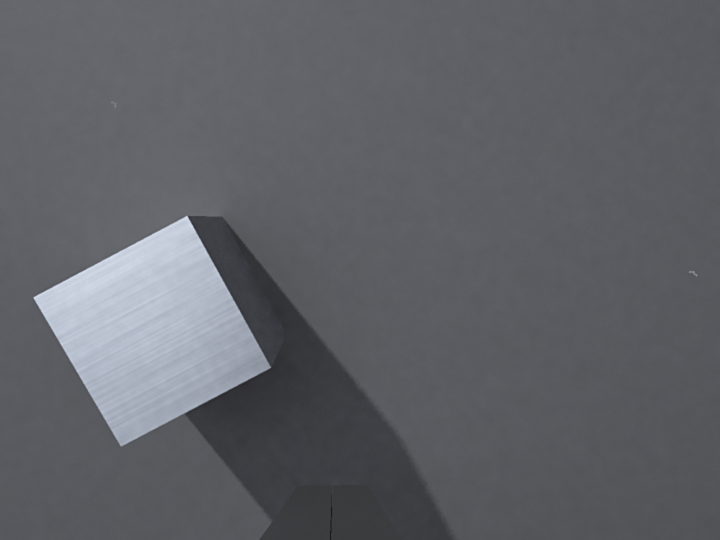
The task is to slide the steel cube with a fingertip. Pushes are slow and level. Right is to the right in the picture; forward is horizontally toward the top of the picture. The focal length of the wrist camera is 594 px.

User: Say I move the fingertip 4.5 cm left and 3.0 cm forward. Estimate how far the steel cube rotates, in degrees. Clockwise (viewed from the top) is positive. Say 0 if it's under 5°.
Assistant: 34
